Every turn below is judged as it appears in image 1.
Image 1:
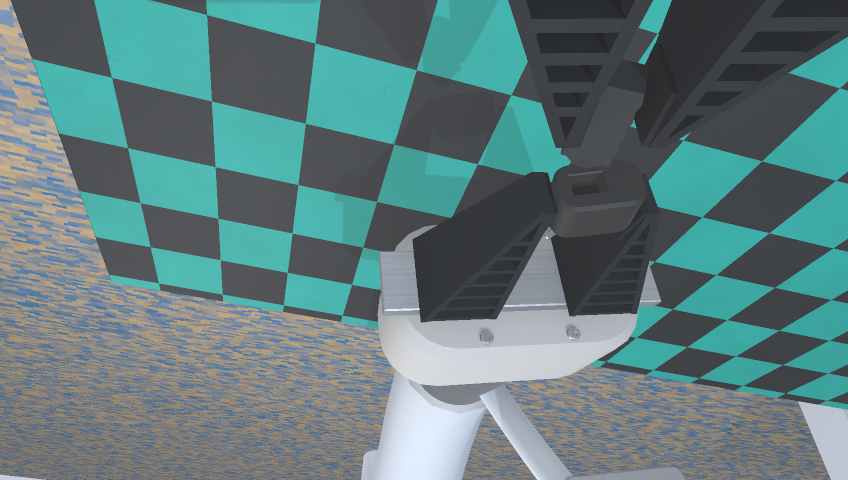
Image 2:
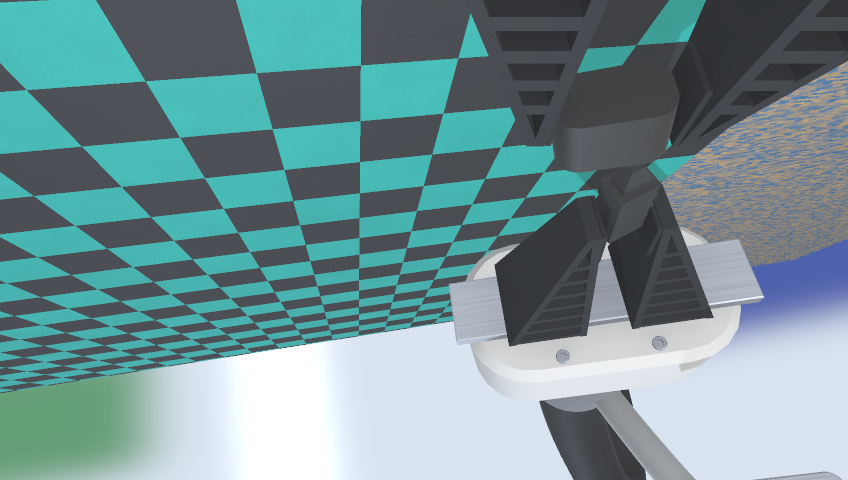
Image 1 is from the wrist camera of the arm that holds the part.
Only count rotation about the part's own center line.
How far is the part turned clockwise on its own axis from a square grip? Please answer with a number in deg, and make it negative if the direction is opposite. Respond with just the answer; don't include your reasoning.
20
